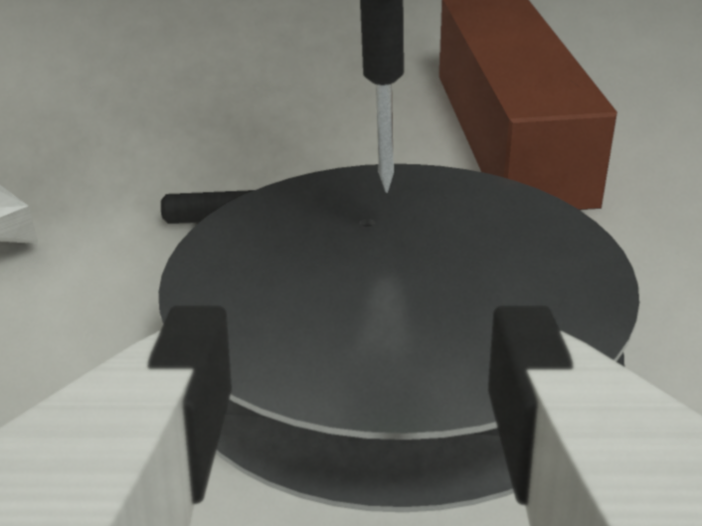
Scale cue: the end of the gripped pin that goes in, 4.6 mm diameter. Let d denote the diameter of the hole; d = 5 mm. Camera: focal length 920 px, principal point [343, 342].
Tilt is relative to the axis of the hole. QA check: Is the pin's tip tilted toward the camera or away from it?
The tip is tilted 3.8° away from the camera.

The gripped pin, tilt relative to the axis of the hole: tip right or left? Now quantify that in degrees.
Right, 1.4 degrees

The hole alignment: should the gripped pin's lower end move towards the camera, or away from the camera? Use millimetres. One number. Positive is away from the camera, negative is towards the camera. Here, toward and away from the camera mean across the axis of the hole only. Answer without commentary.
7.7

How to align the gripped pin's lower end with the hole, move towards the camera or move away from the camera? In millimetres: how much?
Away, 7.7 mm
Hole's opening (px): [367, 222]
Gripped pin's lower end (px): [386, 191]
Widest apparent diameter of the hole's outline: 15 px
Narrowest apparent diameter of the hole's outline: 8 px
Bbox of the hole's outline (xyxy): [359, 218, 374, 226]
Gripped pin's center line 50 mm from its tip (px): [382, 35]
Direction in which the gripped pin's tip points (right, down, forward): [0.05, 0.75, 0.66]
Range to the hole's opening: 30.4 cm
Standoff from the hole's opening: 15.4 mm
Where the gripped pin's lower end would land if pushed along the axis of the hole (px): [386, 234]
